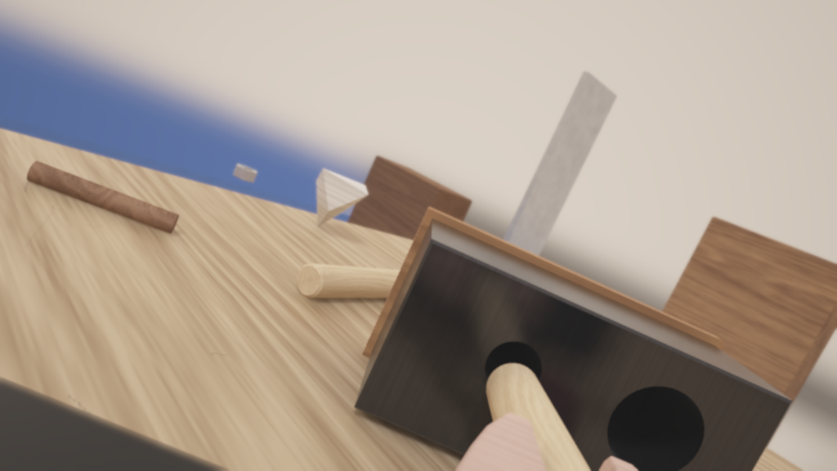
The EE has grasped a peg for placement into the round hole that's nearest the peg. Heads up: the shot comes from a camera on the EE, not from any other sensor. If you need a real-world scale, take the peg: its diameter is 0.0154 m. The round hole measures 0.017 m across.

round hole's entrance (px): (513, 368)
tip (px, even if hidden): (512, 388)
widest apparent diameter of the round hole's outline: 57 px
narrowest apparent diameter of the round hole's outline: 54 px
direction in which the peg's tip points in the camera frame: [0.04, -0.03, 1.00]
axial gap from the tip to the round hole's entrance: 3.0 mm
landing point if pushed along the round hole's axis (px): (511, 384)
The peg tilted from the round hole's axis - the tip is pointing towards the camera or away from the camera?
away
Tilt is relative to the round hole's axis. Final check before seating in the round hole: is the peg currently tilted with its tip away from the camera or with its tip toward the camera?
It is tilted with its tip 7° away from the camera.
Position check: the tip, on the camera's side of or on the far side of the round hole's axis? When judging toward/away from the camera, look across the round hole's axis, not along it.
far side
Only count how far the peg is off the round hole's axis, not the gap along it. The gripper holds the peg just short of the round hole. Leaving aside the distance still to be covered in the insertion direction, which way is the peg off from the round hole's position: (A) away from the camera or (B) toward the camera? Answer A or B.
A
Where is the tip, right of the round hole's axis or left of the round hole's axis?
left
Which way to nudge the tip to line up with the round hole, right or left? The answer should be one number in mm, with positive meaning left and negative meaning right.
-2.1
